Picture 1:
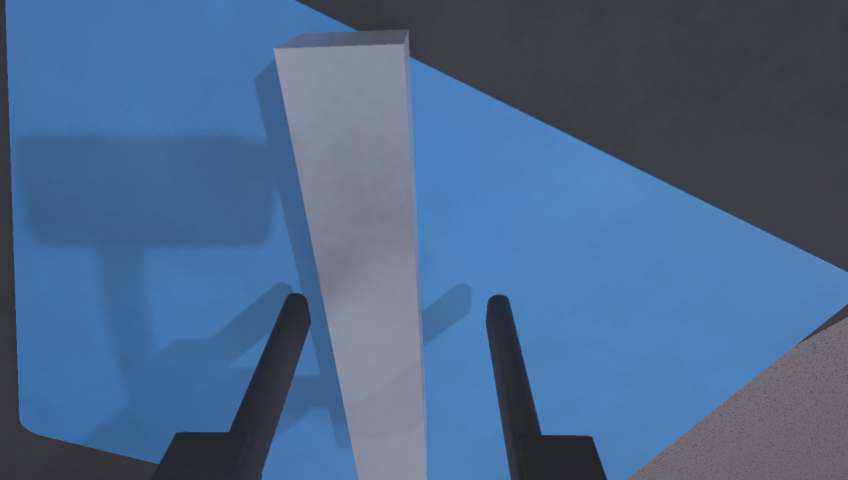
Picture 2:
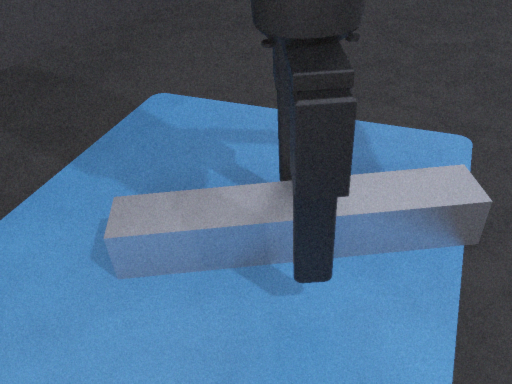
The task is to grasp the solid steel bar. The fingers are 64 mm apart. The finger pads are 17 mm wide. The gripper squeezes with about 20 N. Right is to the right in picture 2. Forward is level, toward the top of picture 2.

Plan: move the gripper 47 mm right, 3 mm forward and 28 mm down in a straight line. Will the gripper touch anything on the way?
Yes.
